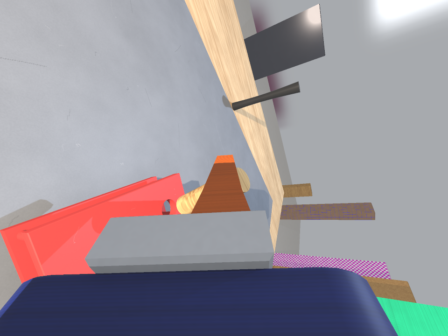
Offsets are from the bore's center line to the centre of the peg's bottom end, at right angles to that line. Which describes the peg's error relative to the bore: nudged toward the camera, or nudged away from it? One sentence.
It's nudged away from the camera.
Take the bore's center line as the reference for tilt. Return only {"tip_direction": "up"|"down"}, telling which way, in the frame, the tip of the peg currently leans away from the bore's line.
{"tip_direction": "down"}
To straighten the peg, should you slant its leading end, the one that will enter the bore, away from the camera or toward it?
toward
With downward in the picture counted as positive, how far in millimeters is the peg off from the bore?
-2.5 mm
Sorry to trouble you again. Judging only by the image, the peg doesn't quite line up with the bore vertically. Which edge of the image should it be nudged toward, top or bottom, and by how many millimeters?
Bottom, 2.5 mm
